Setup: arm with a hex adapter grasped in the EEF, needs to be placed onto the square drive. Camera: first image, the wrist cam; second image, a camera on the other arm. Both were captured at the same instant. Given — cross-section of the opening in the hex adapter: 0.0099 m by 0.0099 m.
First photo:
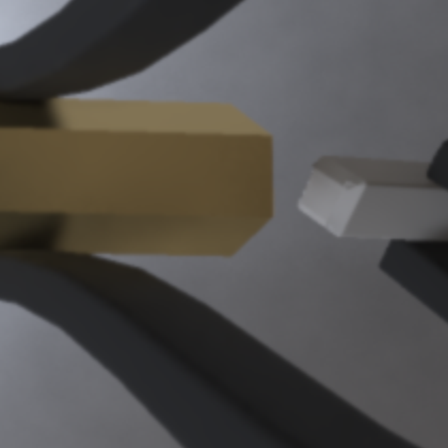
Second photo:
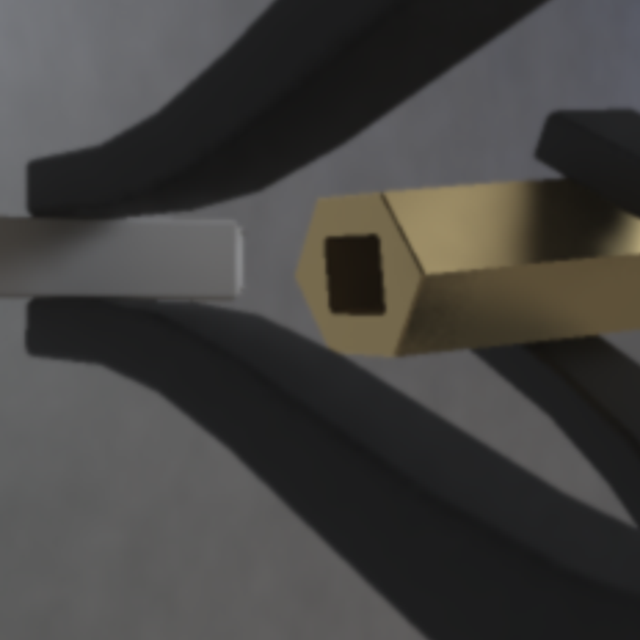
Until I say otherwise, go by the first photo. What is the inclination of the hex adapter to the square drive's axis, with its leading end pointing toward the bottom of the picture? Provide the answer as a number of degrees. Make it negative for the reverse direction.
-2

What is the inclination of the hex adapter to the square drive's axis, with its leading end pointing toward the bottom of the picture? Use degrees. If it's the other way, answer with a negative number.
-2

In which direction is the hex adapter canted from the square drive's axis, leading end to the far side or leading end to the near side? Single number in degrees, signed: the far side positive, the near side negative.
-9

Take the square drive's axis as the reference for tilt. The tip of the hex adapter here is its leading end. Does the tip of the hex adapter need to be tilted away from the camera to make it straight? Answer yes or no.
yes

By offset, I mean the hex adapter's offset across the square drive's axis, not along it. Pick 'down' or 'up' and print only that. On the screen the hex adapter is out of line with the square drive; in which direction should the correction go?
down

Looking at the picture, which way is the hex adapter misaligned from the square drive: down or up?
Up

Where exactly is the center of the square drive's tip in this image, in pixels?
(320, 194)

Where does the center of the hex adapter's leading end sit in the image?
(232, 179)

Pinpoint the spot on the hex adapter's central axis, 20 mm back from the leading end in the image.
(101, 176)

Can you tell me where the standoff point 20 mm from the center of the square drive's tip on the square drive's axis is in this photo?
(207, 188)

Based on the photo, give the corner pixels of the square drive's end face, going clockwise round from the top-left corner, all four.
(313, 160), (350, 184), (328, 230), (293, 204)

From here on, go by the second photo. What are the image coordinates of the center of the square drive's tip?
(230, 261)

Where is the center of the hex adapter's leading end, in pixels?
(353, 275)

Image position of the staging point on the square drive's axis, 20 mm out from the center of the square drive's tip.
(385, 263)

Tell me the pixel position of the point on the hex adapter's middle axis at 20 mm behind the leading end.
(490, 262)

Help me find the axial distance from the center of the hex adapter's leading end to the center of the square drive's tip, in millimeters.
16.0 mm

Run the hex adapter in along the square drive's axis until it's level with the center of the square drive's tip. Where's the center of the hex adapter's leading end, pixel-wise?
(228, 273)

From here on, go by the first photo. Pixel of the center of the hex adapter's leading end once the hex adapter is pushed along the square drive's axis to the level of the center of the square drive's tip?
(323, 184)

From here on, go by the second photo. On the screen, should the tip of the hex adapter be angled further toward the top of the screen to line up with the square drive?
Yes

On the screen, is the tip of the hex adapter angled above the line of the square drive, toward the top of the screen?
No
